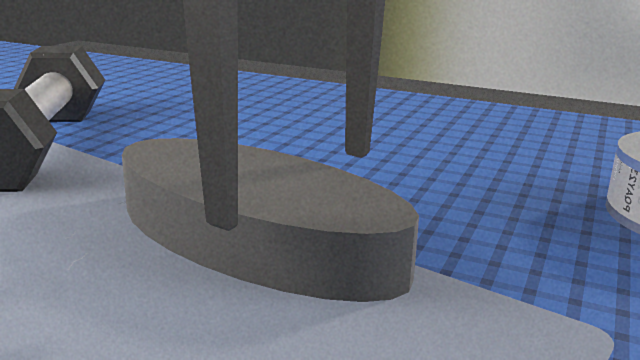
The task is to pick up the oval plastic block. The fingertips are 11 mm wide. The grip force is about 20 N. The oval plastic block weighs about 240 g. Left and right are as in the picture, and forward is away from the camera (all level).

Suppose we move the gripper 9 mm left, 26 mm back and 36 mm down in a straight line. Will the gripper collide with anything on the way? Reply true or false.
true
